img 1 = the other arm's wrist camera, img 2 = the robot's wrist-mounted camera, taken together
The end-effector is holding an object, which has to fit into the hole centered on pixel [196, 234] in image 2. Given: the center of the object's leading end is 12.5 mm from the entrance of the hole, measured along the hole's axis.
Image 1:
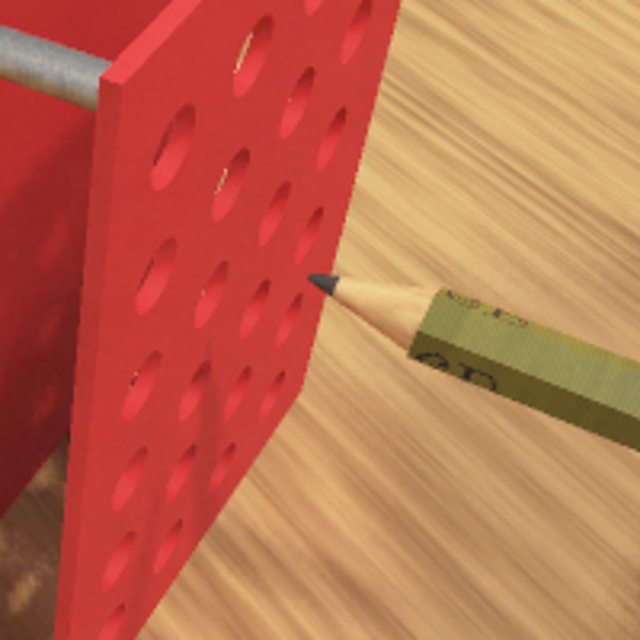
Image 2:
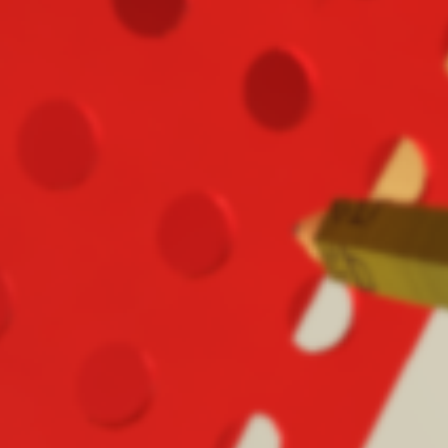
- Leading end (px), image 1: [309, 276]
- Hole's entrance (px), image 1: [231, 184]
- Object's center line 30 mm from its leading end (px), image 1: [582, 384]
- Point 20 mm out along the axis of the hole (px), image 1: [398, 245]
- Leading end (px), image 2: [296, 229]
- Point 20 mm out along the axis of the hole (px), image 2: [266, 260]
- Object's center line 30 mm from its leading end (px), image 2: [445, 256]
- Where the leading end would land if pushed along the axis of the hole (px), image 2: [251, 215]
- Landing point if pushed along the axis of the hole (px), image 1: [208, 237]
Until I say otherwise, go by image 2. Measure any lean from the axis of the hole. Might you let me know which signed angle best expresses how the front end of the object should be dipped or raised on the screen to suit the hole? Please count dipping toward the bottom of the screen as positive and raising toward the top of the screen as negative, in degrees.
-2°
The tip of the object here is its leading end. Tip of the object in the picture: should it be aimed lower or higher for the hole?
higher
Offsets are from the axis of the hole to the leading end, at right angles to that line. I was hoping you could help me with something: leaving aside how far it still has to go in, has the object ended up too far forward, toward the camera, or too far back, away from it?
back
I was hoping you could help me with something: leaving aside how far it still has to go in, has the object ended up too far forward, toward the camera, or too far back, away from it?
back
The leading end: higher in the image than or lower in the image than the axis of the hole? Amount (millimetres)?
Higher, 4 mm
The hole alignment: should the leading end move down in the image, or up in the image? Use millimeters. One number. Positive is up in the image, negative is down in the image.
-4
